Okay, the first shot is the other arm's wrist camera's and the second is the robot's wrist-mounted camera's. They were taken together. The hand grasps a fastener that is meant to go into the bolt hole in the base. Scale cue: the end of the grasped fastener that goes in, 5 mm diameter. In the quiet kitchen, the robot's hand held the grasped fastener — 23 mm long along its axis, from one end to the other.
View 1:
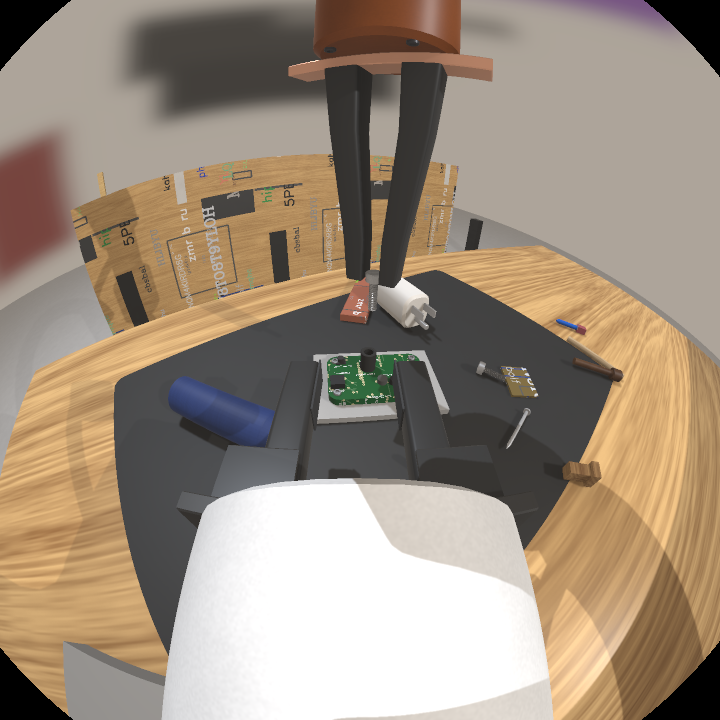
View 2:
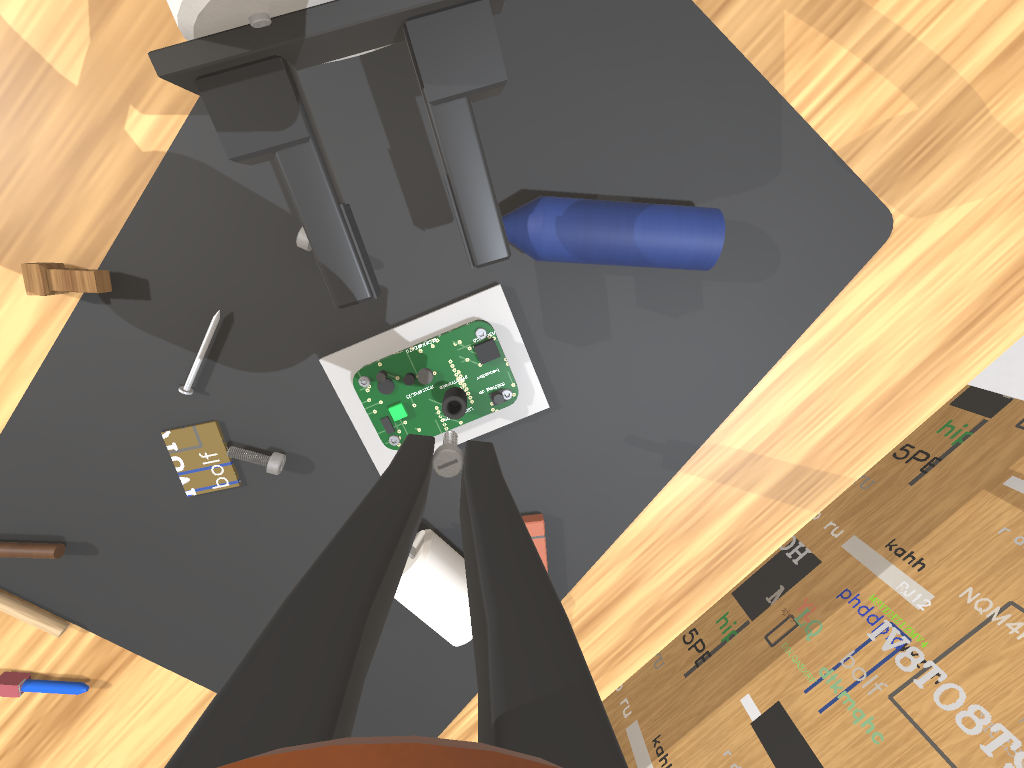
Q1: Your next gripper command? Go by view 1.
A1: It's lined up and straight, so push it straight in.
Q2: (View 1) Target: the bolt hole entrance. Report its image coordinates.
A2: (368, 351)
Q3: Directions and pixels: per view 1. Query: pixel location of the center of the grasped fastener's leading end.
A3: (372, 309)
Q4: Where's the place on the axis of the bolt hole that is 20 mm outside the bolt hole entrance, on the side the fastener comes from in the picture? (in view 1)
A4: (370, 324)
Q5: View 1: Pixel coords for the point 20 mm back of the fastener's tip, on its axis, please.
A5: (374, 277)
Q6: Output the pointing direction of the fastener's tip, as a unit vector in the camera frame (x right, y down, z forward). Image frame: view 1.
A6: [-0.03, 0.77, 0.64]
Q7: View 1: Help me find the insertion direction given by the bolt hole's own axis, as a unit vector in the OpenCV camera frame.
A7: [-0.03, 0.76, 0.64]
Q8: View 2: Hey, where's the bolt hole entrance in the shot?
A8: (454, 408)
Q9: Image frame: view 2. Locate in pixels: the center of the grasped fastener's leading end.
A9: (450, 436)
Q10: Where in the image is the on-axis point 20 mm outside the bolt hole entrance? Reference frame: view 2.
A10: (452, 425)
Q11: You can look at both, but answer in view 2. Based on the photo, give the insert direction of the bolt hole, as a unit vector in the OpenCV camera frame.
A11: [-0.07, -0.27, 0.96]
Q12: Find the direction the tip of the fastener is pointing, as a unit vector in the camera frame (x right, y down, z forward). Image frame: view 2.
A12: [-0.08, -0.27, 0.96]
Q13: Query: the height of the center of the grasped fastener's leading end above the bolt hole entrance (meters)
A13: 0.0306 m
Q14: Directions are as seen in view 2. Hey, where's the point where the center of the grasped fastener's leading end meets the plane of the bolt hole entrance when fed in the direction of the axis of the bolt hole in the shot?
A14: (454, 409)
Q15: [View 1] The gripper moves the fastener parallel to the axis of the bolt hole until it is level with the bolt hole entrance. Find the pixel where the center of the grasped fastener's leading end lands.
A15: (369, 350)
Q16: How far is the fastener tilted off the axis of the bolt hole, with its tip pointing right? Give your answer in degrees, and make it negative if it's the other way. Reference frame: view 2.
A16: 0
